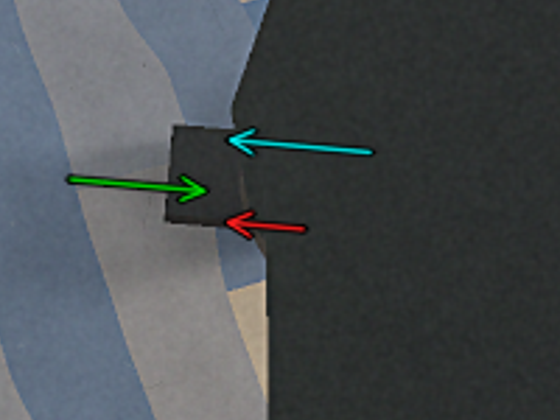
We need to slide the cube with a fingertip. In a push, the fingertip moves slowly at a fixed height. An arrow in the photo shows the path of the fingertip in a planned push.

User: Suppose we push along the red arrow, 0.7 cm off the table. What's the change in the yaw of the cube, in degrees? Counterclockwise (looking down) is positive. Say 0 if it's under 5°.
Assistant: -23

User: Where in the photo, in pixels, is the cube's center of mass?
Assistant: (211, 178)

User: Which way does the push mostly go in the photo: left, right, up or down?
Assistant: left

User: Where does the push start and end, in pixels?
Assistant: From (303, 229) to (228, 222)
